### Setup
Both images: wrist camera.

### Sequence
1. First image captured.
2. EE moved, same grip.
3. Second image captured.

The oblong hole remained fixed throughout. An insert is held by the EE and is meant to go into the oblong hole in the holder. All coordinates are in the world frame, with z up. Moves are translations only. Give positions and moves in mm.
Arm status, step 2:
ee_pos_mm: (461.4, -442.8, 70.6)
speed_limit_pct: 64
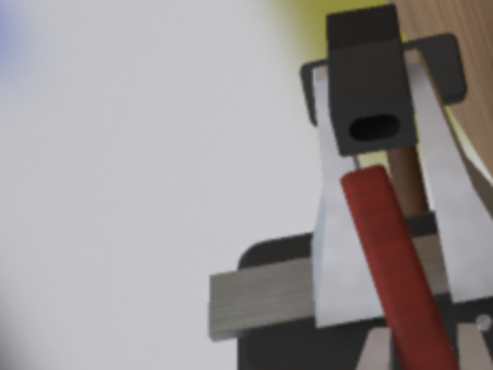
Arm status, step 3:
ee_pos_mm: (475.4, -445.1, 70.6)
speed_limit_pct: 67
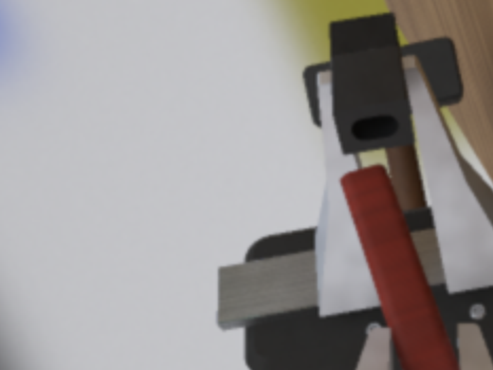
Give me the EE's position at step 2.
(461.4, -442.8, 70.6)
